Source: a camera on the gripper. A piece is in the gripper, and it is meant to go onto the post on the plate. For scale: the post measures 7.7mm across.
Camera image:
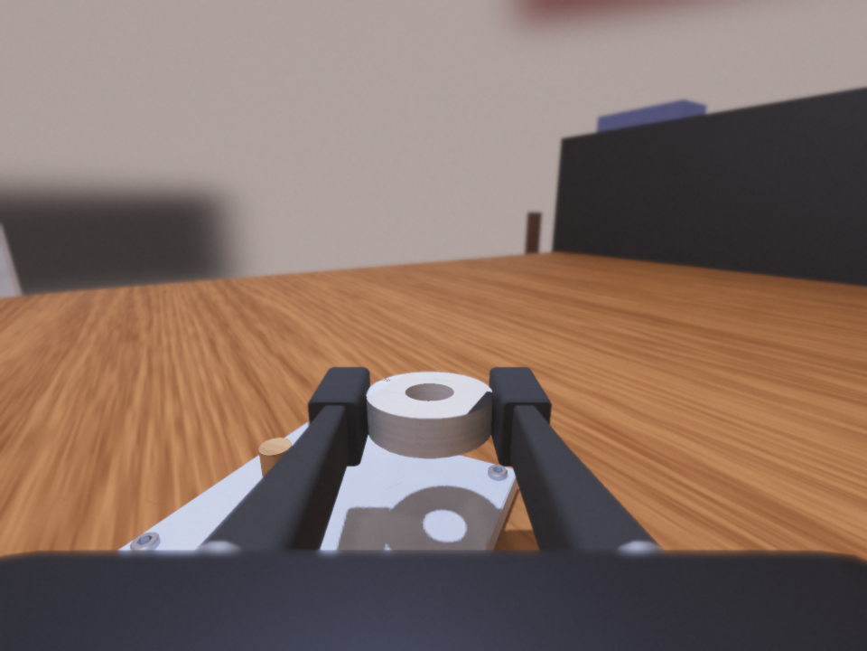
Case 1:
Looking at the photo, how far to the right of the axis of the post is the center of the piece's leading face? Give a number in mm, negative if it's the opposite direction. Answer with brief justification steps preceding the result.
Leading end at (429, 427), post at (275, 446)
Gap along the axis ≈ 5.2 mm
Pushed straight on, it lands at (429, 445)
Its miss has a component of 154.4 px to the right
Scale that way ≈ 4.1 px/mm
Offset = 154.4 / 4.1 = 37.7 mm
Final answer: 37.7

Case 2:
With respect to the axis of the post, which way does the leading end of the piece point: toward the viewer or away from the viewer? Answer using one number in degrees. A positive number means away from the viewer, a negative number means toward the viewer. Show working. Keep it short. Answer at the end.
If it were straight, the piece would be seen about 60° from end-on
It's seen about 64° from end-on
Its rear end leans 64 - 60 = 4° away from the viewer, so its leading end points toward the viewer
Final answer: -4

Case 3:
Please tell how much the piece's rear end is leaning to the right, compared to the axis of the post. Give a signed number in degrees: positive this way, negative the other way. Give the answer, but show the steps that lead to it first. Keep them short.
Leading end at (429, 427)
10 mm back along its center line: (429, 388)
If it were straight, that would be at (429, 390)
The difference has a component of 0.6 px to the right
At about 4.1 px/mm, that's 0.6 / 4.1 = 0.1 mm
Its rear end leans asin(0.1 / 10) = 1° that way, so its leading end points to the left
Final answer: 1
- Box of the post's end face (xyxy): [258, 437, 291, 455]
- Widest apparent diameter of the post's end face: 34 px
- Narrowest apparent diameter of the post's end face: 16 px
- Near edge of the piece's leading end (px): (444, 458)
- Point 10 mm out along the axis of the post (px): (270, 410)
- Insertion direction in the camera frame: [0.00, 0.96, 0.30]
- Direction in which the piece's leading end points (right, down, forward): [0.00, 0.97, 0.22]
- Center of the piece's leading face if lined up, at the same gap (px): (272, 427)
